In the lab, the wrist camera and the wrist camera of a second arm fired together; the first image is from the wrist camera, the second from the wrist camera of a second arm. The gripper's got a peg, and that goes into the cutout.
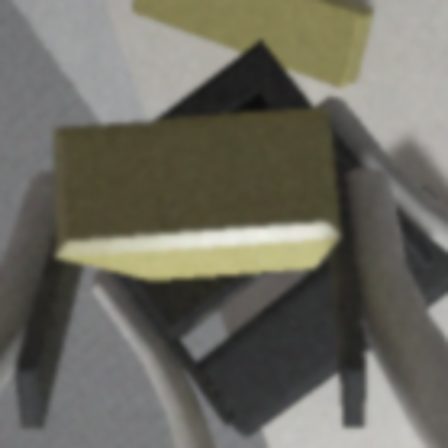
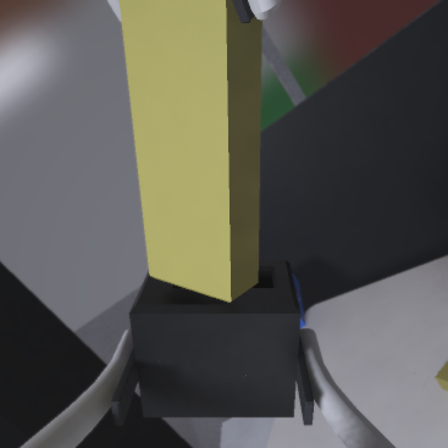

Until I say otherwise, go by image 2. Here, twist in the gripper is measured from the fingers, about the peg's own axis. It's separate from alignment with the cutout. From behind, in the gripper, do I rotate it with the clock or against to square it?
with
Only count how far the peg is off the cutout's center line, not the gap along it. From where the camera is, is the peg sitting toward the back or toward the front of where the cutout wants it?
front
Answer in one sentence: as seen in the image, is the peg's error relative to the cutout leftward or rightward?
Its error is leftward.
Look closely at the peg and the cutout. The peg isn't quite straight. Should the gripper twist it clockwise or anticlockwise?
anticlockwise
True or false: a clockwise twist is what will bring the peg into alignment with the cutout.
False
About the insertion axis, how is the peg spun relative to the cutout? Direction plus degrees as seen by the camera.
CW 33°
